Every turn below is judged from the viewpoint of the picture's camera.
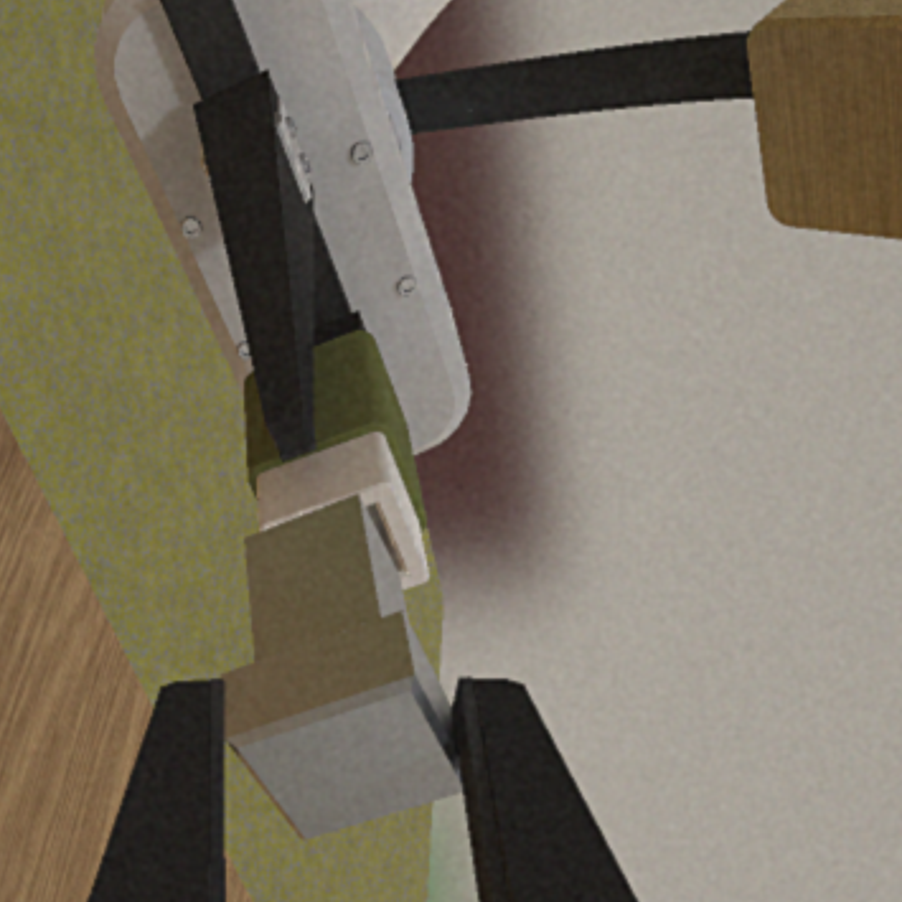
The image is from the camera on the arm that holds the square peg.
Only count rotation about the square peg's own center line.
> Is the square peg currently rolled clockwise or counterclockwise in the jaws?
Counterclockwise
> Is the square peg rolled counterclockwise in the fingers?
Yes
